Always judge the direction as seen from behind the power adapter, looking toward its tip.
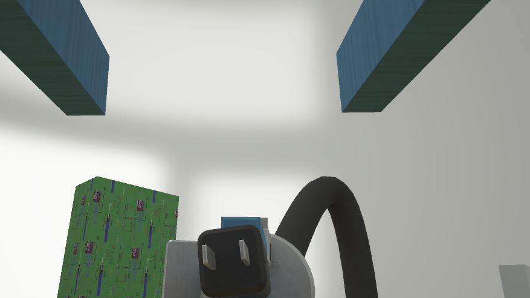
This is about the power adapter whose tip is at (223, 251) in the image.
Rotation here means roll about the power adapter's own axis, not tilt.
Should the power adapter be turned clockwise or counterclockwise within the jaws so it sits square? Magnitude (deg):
Counterclockwise, 8°
